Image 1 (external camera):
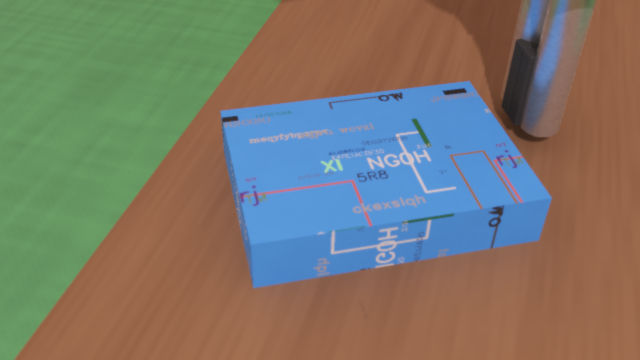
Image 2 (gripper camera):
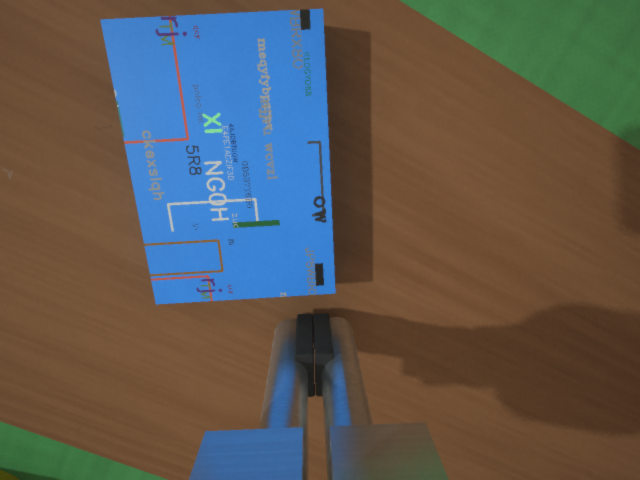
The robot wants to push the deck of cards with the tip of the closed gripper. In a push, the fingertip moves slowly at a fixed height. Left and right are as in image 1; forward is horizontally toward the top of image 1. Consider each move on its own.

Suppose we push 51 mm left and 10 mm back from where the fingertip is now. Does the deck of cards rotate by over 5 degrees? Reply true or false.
true

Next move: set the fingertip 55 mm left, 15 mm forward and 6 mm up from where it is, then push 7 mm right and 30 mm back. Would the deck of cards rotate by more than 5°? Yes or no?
Yes

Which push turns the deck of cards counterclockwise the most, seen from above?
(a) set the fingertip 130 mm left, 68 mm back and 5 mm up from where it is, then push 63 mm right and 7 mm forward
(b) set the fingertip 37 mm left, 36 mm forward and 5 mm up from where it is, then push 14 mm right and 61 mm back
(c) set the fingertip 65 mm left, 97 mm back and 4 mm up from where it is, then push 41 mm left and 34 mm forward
(a)

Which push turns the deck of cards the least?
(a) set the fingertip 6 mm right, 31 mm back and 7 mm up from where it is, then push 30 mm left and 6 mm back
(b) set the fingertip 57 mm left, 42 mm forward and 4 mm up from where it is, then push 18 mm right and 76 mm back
(a)

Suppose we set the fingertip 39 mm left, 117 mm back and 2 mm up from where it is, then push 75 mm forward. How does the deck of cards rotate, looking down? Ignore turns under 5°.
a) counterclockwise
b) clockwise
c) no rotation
a

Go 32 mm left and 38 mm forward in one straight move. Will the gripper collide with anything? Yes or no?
No

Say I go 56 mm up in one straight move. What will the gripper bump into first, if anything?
Nothing

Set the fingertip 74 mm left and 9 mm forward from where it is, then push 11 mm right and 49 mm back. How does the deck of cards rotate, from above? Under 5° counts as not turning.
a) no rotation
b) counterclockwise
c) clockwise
a

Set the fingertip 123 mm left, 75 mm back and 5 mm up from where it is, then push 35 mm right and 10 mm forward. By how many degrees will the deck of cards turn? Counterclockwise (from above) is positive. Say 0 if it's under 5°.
7

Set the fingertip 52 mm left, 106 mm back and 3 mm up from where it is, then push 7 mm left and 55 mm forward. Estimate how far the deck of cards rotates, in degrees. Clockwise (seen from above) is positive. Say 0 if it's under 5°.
0

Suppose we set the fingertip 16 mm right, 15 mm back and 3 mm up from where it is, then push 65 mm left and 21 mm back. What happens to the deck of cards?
It slides along with almost no turn.

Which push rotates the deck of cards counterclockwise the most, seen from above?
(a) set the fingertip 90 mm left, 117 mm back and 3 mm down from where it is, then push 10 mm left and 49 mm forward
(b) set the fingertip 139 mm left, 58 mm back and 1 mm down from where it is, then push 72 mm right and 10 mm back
(b)
